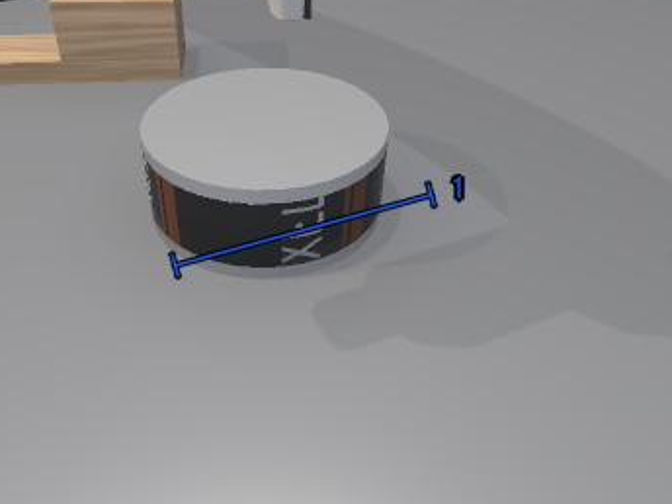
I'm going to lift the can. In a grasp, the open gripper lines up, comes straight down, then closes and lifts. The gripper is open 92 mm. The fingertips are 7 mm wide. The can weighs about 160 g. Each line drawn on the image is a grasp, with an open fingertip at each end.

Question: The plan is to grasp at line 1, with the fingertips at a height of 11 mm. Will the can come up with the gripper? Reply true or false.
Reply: false
